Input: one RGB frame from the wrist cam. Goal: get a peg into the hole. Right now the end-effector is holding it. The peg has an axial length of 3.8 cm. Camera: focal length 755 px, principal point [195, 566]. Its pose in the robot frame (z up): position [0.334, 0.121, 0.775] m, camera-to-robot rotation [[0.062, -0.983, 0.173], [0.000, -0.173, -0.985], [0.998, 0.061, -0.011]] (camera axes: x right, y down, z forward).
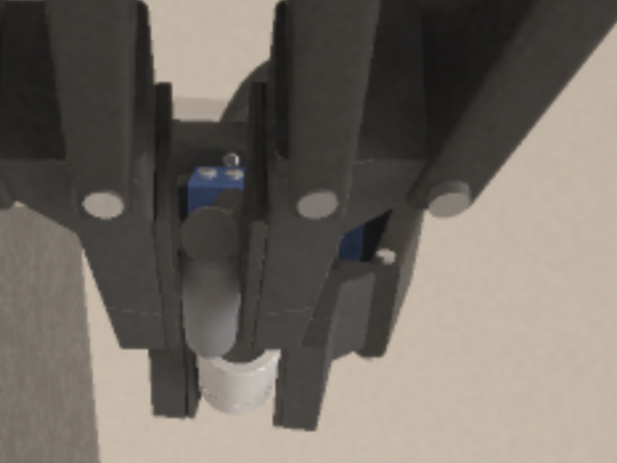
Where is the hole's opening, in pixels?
[239, 334]
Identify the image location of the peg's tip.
[210, 335]
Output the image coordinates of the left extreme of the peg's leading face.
[188, 334]
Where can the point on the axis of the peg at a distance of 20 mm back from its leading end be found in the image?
[210, 289]
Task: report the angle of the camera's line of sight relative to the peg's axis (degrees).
23
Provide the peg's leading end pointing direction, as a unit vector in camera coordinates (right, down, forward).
[0.02, 0.10, 0.99]
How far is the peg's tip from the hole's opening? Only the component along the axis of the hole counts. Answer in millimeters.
1 mm
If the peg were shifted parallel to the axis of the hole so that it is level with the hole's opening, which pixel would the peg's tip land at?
[210, 336]
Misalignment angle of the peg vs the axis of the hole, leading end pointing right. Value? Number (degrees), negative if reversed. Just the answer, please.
0
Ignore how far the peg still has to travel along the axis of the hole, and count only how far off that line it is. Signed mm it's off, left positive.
6 mm
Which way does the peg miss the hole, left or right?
left
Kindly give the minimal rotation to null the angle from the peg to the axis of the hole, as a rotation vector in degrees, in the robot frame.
[0, 0, -3]
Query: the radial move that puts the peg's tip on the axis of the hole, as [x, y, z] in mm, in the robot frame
[0.8, 0.1, 6.0]
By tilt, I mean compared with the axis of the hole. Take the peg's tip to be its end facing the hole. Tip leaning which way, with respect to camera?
Away from the camera.
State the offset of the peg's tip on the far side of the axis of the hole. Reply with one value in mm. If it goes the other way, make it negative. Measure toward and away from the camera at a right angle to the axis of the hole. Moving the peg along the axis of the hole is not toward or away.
-1
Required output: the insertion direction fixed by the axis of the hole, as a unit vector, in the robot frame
[0.03, -1.00, 0.02]
